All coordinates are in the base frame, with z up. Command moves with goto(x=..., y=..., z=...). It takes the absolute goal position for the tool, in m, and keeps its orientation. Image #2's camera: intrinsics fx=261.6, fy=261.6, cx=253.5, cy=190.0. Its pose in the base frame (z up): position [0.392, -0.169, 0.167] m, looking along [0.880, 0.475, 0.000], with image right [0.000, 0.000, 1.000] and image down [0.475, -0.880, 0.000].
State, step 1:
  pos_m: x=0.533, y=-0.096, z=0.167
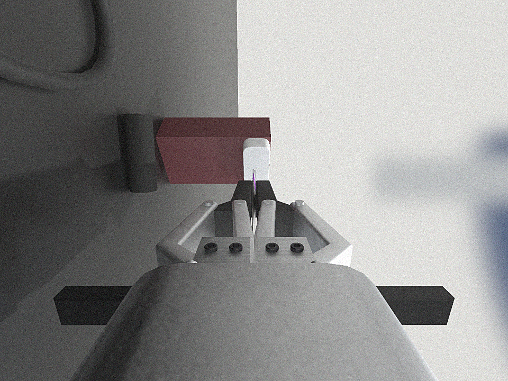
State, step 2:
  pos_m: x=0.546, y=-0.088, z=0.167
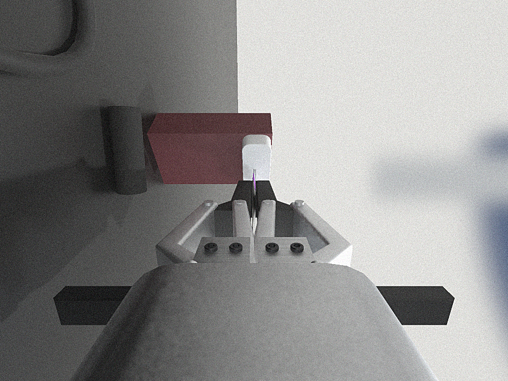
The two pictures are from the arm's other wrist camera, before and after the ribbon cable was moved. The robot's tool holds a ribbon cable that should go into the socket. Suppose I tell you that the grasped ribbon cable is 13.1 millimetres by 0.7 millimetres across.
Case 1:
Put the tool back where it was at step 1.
goto(x=0.533, y=-0.096, z=0.167)
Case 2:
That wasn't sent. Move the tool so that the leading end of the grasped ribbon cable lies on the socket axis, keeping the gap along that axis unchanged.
goto(x=0.549, y=-0.089, z=0.167)
